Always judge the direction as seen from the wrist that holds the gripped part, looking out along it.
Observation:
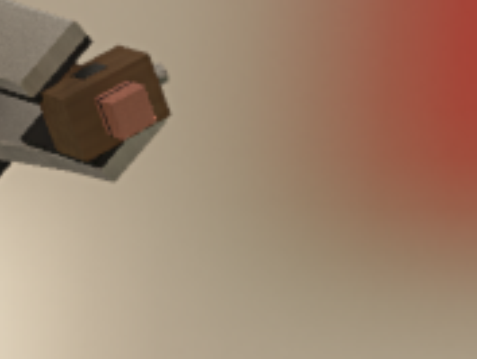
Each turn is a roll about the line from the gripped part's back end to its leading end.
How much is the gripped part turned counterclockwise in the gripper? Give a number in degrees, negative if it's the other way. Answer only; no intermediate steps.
22
